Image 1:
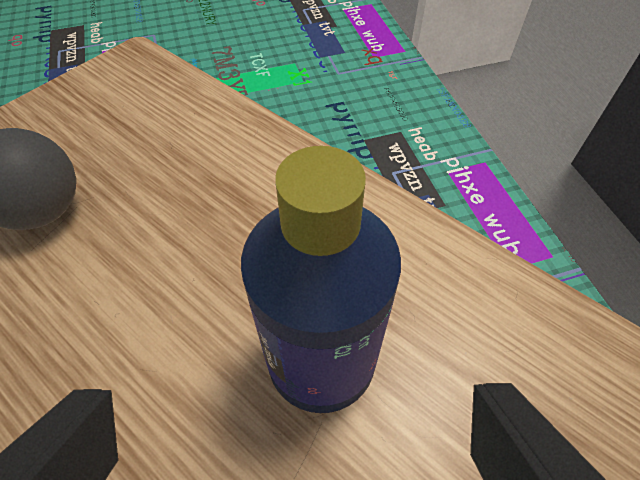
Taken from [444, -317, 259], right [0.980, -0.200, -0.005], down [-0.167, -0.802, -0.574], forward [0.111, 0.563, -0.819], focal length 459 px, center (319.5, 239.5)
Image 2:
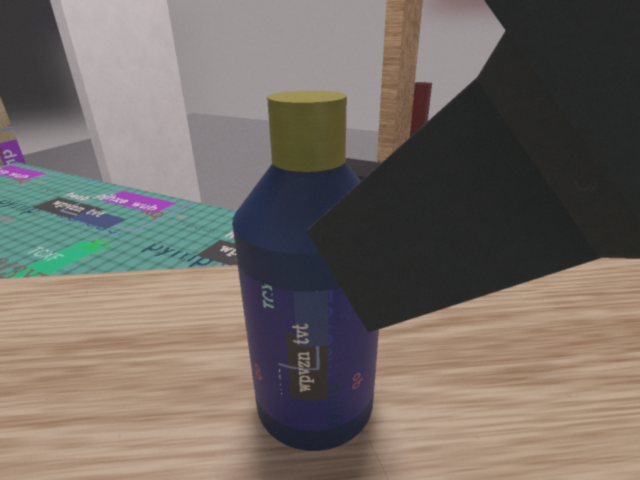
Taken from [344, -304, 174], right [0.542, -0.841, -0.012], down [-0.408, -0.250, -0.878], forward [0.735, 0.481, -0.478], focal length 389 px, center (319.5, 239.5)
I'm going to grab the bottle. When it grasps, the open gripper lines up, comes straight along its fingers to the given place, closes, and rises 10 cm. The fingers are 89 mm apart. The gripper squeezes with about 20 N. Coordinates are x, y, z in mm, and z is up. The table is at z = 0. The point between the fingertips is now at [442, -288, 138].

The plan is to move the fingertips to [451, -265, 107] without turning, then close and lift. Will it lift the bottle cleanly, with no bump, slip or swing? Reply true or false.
false

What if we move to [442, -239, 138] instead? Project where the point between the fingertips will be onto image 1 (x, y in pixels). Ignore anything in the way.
[267, 260]

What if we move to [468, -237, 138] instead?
[346, 242]

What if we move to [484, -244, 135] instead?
[399, 257]
